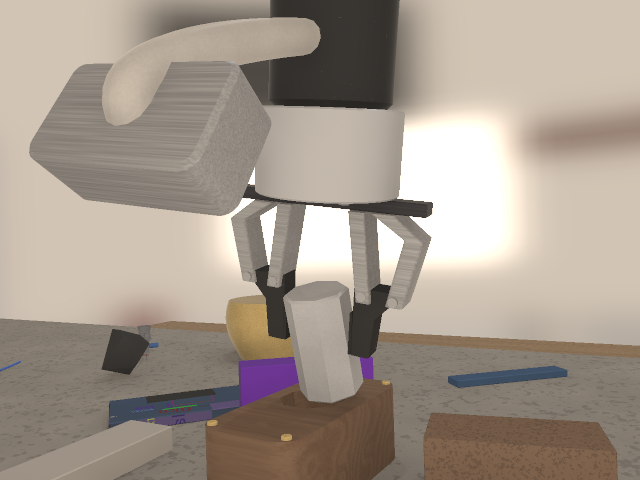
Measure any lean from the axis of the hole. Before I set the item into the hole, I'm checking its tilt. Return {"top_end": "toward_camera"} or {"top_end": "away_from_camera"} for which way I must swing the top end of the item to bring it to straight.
{"top_end": "away_from_camera"}
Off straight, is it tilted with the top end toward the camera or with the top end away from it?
Top toward
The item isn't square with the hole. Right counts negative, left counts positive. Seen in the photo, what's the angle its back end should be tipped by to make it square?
-8°
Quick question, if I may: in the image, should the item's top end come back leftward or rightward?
It should come back 8° rightward.
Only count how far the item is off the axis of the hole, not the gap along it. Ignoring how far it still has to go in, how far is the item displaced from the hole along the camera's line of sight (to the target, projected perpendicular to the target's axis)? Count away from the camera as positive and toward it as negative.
+4 mm
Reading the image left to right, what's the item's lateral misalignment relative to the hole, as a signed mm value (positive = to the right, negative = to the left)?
+10 mm
